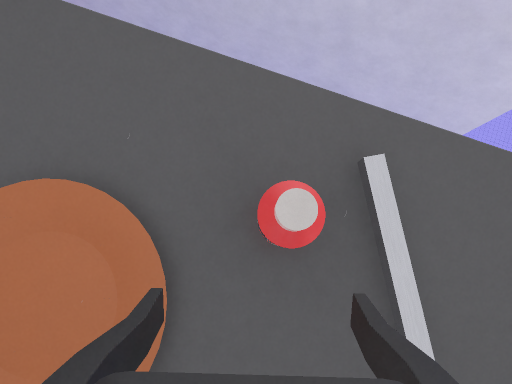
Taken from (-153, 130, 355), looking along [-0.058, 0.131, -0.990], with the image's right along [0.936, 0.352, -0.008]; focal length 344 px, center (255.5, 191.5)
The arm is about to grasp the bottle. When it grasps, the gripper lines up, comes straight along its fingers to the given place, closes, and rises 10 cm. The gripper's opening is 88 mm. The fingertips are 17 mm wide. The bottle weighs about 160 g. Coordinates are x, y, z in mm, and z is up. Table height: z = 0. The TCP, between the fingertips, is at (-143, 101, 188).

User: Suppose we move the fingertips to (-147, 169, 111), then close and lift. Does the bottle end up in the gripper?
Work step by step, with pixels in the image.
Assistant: Open fingertips: (224, 191) and (347, 194)
Their height above the table: 111 mm
Way in: clear.
The fingers overlap it by 23 mm from their tips.
Width at the pads: 28 mm
Once gripped, the pads press on it about 20° from head-on.
Weight: about 160 g
Center of mass: (287, 217)
The pads can hold that.
Answer: Yes.
